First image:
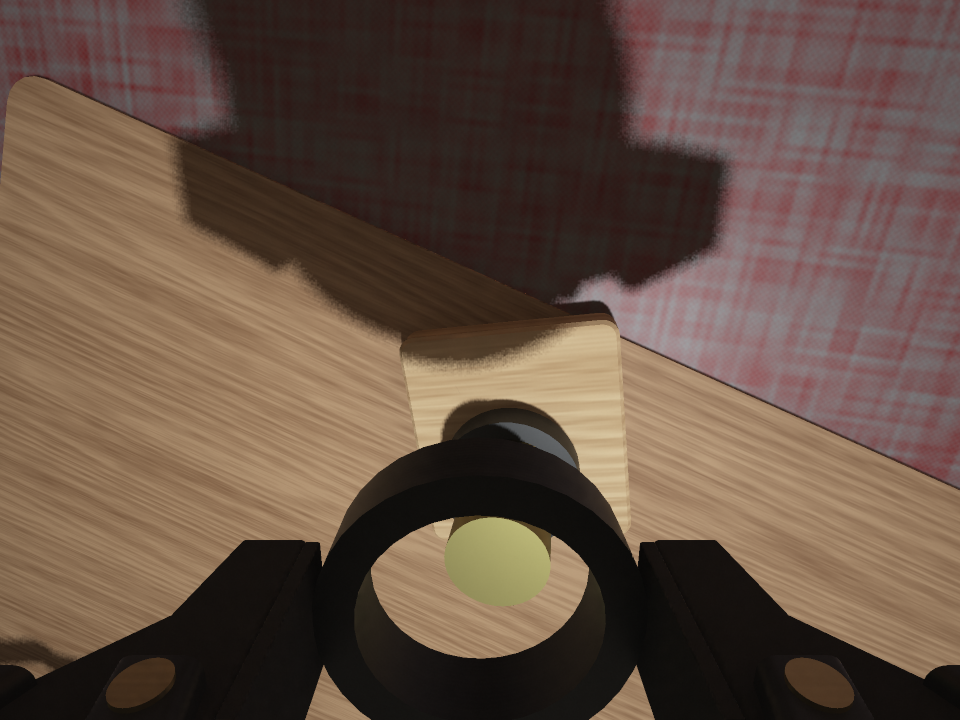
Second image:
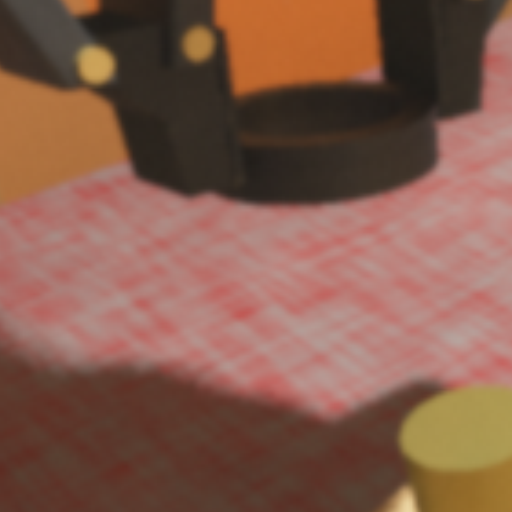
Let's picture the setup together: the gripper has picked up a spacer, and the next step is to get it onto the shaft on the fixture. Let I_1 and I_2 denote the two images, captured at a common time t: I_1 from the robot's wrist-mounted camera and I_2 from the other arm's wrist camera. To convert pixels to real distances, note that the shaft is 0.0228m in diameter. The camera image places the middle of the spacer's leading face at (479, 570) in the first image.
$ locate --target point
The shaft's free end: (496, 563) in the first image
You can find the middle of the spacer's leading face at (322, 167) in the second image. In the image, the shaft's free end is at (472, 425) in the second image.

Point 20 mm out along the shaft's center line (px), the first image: (484, 638)
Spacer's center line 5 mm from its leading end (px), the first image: (479, 597)
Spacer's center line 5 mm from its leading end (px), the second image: (319, 138)
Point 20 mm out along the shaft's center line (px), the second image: (453, 320)
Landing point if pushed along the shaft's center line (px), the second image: (363, 362)
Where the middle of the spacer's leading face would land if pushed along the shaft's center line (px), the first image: (506, 437)
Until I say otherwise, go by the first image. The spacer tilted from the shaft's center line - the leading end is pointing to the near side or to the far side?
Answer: Far side
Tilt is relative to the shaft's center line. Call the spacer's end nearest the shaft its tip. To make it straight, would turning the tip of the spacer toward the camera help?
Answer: Yes
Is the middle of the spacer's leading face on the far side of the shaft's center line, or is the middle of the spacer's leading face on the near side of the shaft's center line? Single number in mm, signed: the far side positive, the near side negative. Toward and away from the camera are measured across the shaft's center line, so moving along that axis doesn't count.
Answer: -29.8
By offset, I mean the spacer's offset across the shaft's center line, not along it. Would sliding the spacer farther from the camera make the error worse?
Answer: No
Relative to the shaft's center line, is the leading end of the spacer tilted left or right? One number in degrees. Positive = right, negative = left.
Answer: -7.4
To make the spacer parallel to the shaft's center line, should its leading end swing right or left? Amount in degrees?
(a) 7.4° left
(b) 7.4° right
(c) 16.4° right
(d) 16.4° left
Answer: b
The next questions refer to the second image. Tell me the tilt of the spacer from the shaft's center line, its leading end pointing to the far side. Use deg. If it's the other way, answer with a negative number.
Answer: -6.6
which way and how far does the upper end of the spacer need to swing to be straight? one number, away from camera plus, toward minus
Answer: -6.6°
